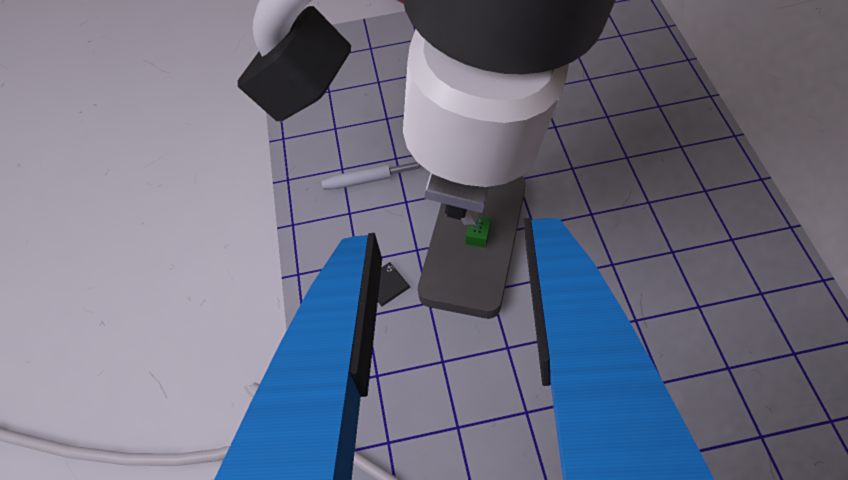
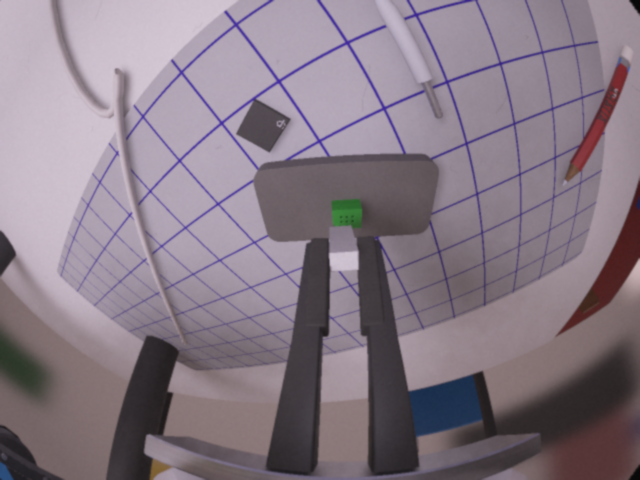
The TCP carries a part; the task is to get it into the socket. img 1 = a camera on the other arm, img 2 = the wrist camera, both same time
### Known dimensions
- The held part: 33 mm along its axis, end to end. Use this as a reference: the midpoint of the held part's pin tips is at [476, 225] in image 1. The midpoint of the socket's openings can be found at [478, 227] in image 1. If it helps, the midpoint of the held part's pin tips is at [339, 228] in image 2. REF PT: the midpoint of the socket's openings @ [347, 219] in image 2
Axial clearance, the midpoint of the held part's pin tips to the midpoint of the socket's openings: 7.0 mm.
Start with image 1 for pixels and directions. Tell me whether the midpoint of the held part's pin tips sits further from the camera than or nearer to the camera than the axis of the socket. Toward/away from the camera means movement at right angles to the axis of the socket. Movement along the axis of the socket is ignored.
nearer
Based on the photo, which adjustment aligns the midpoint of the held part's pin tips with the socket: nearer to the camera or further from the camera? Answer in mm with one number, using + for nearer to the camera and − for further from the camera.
-3.4
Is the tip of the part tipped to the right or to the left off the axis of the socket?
right
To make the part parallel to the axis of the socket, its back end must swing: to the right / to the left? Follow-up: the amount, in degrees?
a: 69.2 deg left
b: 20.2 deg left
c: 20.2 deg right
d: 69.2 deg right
c
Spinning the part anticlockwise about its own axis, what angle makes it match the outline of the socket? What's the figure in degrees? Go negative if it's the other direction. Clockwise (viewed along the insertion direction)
0.0
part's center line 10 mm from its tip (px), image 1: [469, 213]
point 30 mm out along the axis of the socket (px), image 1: [479, 192]
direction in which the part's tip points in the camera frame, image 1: [0.40, 0.56, 0.72]
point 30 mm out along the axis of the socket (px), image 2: [352, 269]
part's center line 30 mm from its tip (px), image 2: [343, 257]
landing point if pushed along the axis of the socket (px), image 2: [339, 218]
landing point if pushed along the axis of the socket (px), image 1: [476, 232]
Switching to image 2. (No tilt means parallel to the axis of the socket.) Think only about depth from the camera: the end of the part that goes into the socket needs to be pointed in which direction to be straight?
Toward the camera
